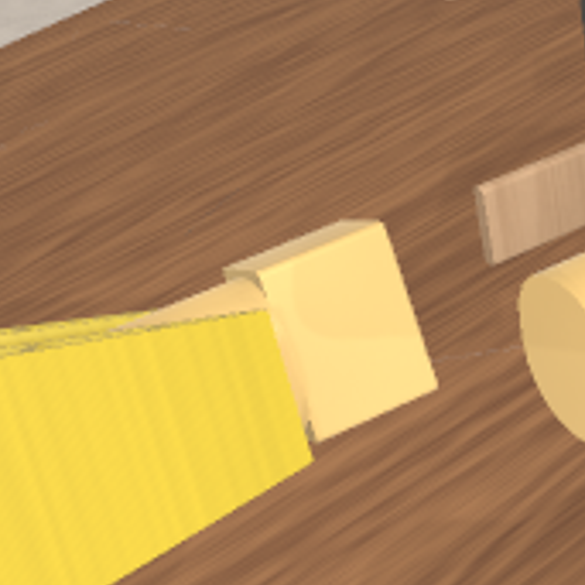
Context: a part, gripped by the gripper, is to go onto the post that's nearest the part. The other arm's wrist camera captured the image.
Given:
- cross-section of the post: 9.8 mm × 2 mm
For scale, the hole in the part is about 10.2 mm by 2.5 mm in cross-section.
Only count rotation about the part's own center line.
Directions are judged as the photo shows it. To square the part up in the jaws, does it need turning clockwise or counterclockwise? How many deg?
4.1° counterclockwise
